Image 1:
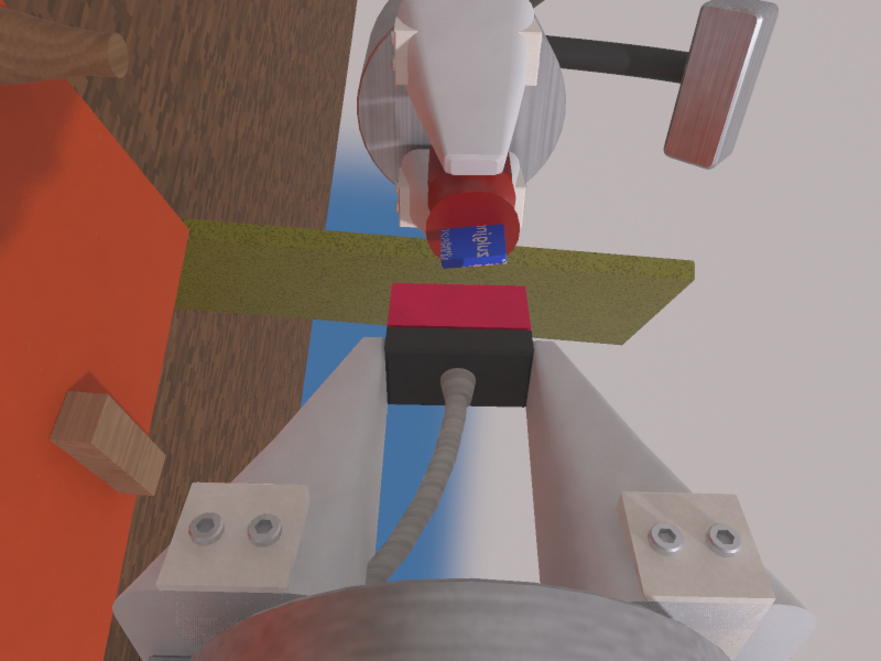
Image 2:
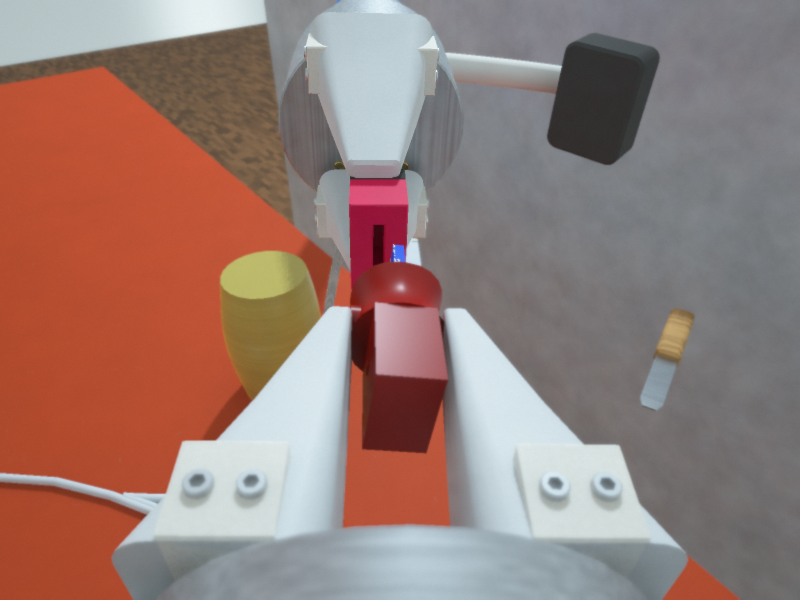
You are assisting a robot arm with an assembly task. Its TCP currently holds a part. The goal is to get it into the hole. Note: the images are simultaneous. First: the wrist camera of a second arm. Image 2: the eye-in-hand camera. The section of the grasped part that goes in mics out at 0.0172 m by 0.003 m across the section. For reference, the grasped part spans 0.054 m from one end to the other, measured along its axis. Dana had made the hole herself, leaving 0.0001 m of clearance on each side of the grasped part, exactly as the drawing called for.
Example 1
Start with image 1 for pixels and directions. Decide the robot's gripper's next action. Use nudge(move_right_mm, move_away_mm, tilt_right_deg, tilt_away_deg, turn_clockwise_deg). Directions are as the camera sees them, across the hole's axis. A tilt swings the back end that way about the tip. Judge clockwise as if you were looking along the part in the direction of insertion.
nudge(-4.4, 3.9, 0, 0, -7)

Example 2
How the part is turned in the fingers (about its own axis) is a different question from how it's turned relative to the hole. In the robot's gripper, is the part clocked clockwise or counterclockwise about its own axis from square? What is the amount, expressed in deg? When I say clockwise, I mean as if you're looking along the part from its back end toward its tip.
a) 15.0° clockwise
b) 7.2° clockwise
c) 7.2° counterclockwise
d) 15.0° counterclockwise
b

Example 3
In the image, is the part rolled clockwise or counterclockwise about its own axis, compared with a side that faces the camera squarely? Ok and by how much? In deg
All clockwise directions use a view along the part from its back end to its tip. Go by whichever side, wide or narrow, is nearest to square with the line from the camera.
Clockwise, 2.6°

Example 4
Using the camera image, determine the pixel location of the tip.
(473, 261)

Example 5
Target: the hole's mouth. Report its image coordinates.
(457, 311)

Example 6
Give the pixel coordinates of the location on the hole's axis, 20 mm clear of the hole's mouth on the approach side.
(457, 265)

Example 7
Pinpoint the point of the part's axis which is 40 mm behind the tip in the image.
(471, 186)

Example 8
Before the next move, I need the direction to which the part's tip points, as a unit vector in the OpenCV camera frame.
[-0.02, 0.65, -0.76]

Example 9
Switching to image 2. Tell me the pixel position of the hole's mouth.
(378, 249)

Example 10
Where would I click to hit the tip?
(393, 268)

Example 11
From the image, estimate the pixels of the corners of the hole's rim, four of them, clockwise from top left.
(373, 225), (383, 225), (383, 272), (373, 272)

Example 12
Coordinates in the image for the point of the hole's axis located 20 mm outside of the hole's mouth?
(379, 289)

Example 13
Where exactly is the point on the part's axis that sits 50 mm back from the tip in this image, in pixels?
(402, 401)

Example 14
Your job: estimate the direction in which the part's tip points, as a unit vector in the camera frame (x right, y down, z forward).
[-0.04, -0.63, 0.78]

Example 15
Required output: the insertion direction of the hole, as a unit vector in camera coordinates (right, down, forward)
[-0.04, -0.63, 0.78]

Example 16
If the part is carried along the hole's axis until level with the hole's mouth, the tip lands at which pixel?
(391, 238)

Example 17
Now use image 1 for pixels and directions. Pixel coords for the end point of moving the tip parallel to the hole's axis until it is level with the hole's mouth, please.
(475, 299)
